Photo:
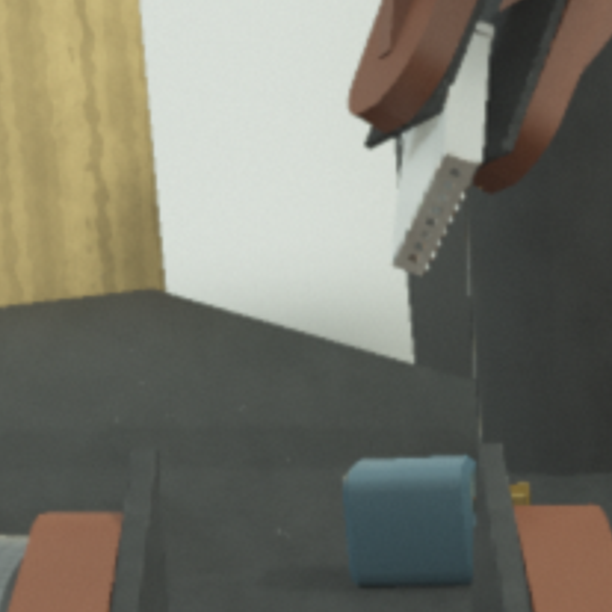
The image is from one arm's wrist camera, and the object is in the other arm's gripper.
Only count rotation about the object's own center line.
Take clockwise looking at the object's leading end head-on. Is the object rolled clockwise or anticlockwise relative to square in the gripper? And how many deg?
anticlockwise, 15.2°

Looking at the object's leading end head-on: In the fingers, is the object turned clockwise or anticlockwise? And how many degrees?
anticlockwise, 15.2°

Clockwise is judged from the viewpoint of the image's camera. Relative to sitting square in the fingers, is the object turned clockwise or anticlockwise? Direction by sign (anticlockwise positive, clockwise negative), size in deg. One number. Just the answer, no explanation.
15.2

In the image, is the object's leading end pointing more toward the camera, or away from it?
toward

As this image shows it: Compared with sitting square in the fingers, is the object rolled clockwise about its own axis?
no
